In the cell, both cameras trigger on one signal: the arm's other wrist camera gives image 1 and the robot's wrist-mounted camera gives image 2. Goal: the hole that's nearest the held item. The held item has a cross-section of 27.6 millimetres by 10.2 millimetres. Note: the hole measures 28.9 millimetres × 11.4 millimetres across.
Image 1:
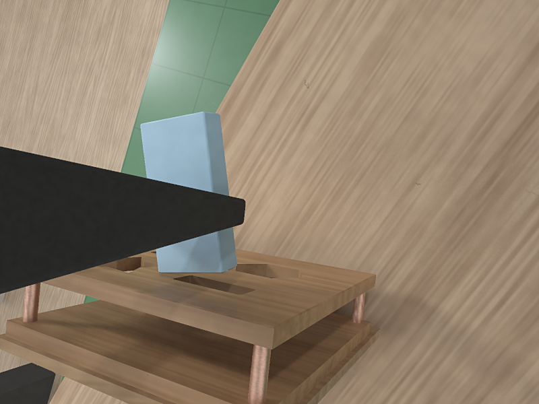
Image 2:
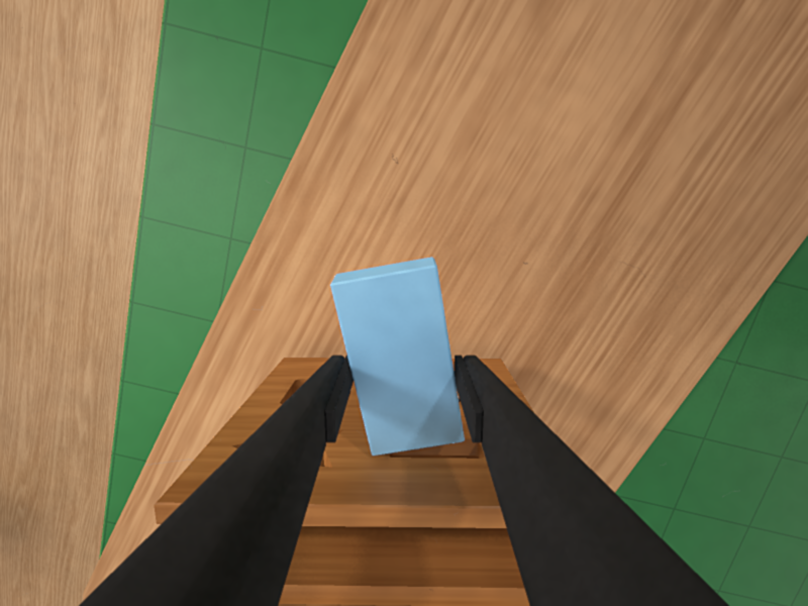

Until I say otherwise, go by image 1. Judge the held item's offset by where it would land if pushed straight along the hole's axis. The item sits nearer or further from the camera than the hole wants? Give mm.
Further, 1 mm.

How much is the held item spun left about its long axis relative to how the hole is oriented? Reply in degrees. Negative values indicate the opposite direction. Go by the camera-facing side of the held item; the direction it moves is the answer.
-1

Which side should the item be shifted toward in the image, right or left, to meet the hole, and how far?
Right, 6 mm

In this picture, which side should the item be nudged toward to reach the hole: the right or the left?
It should be nudged toward the right.

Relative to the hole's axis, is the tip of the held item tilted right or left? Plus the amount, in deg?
right, 12°

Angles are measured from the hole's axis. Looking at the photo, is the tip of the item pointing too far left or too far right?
It's pointing too far right.

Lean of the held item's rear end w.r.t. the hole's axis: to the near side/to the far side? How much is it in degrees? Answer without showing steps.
0°
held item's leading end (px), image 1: (197, 270)
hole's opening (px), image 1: (213, 284)
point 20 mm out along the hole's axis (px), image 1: (219, 228)
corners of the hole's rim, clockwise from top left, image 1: (171, 278), (190, 275), (256, 289), (240, 295)
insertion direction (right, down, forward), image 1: [-0.11, 0.99, 0.03]
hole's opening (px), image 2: (435, 447)
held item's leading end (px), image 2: (417, 439)
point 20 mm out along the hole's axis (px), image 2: (436, 387)
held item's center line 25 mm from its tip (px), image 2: (402, 366)
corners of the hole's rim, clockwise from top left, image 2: (389, 438), (478, 438), (484, 458), (387, 457)
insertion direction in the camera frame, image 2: [0.00, 0.98, 0.20]
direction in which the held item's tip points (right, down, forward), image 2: [0.18, 0.93, 0.32]
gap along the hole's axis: 4 mm
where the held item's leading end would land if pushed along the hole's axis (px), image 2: (417, 452)
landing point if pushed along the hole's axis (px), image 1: (196, 282)
